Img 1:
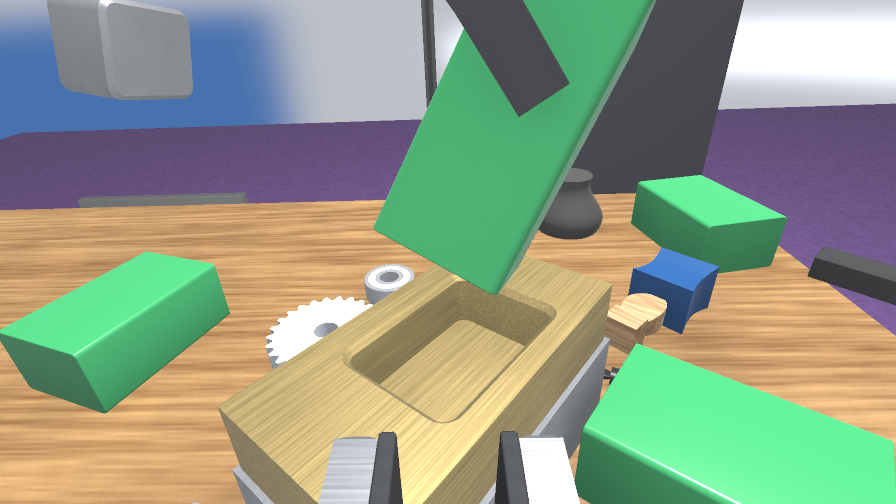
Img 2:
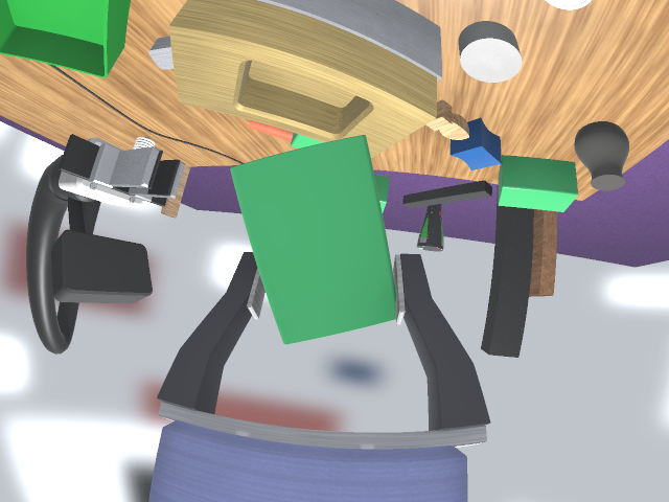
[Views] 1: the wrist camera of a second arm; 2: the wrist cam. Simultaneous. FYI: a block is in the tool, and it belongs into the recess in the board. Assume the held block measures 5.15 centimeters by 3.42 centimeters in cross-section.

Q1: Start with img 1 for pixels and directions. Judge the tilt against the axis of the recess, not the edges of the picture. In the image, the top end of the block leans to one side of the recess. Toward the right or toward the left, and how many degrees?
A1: Toward the right, 28°
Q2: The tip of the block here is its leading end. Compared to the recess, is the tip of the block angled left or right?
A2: Left.
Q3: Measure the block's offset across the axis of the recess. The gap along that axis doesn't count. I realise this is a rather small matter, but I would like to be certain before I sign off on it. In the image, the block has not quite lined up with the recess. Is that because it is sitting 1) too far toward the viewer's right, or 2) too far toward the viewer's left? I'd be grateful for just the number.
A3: 1
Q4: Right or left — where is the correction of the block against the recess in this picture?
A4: Left
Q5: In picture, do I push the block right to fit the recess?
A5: No
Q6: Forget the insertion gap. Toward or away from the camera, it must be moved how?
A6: Toward the camera
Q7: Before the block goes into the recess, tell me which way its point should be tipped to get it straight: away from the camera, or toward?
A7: Away
